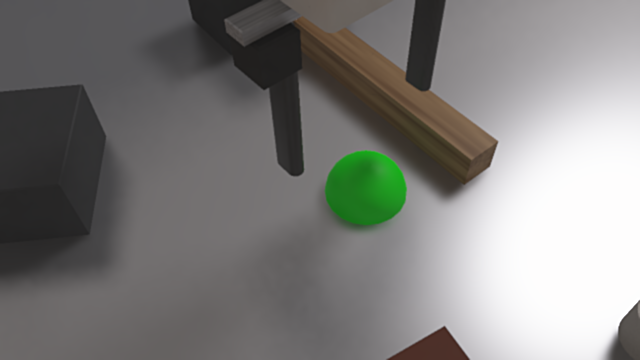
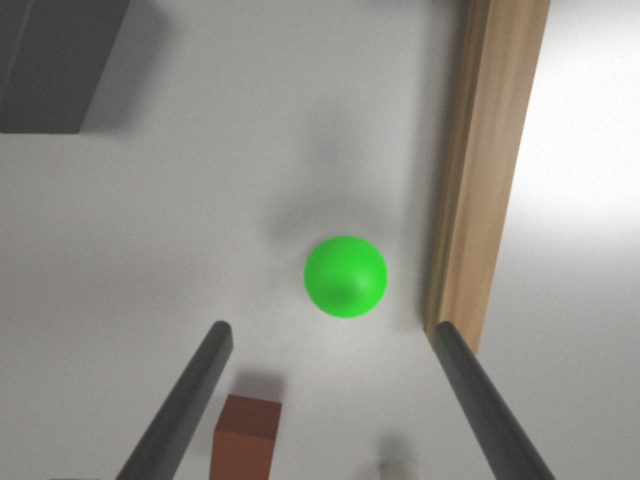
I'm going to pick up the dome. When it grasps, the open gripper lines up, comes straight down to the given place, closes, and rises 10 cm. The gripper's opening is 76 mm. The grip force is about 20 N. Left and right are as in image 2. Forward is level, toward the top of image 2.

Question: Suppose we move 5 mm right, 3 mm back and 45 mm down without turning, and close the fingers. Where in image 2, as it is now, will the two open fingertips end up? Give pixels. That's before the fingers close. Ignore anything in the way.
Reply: [269, 290] and [416, 290]

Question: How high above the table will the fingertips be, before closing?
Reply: 14 mm

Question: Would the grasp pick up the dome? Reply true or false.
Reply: false

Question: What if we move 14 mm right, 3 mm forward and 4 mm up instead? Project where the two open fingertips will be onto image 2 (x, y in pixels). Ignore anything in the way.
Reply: [266, 335] and [476, 336]

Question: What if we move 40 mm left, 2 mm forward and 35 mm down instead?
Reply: [172, 288] and [327, 288]
